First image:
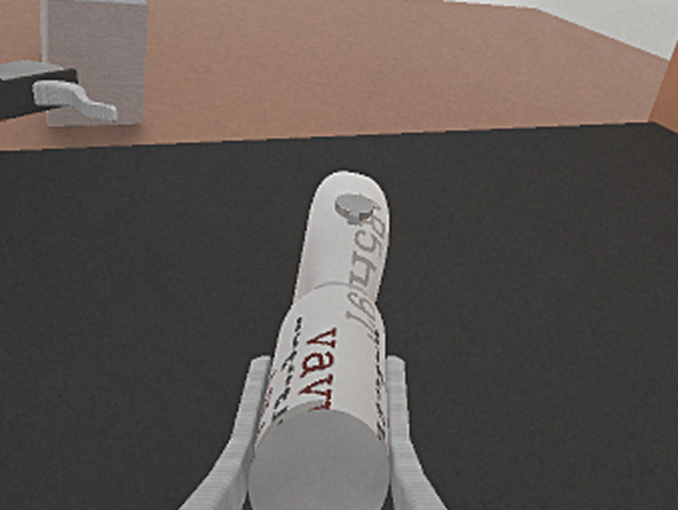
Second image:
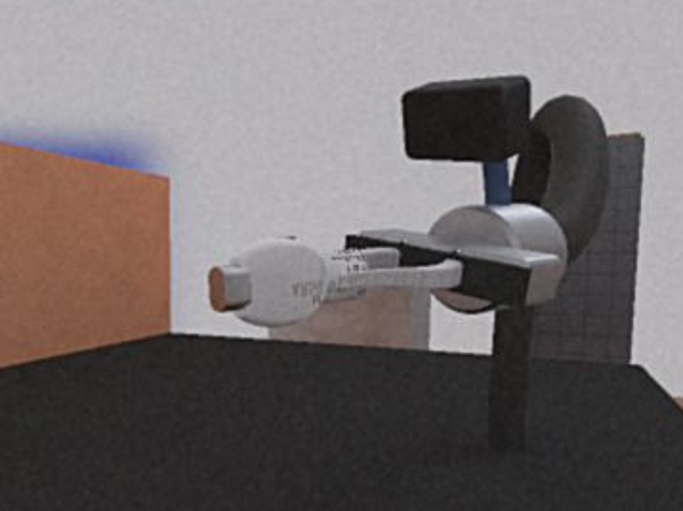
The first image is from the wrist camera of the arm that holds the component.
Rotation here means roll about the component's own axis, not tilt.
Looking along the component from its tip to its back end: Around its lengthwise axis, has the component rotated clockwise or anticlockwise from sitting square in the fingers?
Anticlockwise
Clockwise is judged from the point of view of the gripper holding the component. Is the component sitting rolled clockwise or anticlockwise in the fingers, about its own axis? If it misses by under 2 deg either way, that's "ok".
Clockwise
